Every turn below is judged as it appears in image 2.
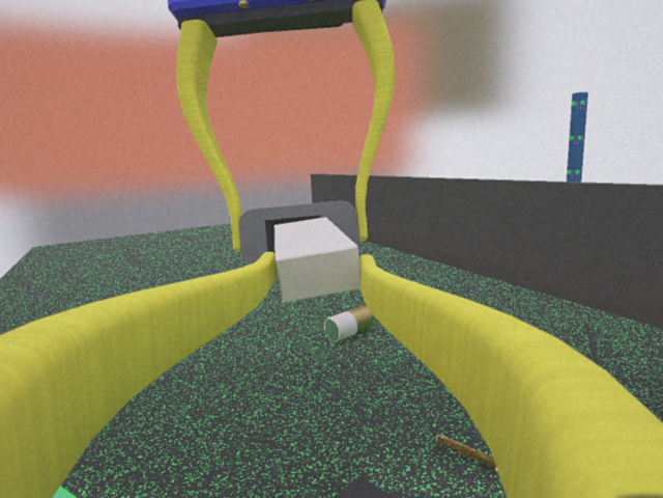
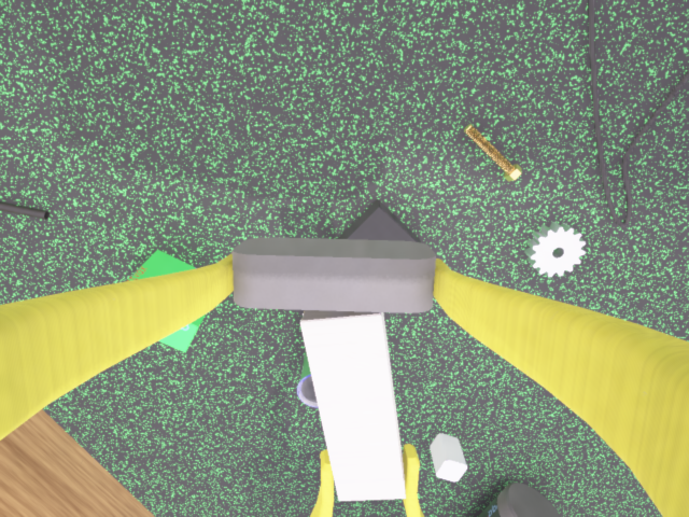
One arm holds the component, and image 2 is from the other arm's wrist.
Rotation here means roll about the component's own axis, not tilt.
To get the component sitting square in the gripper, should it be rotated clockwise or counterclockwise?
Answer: counterclockwise
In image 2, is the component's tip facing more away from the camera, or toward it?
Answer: toward
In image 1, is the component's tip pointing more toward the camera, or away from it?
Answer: away
